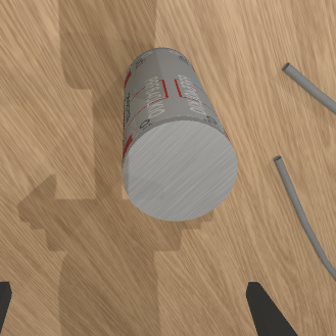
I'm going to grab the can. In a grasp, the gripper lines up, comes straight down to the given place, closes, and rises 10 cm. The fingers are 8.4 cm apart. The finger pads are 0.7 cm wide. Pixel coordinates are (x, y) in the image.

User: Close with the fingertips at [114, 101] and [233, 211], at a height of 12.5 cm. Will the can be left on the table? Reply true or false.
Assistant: false
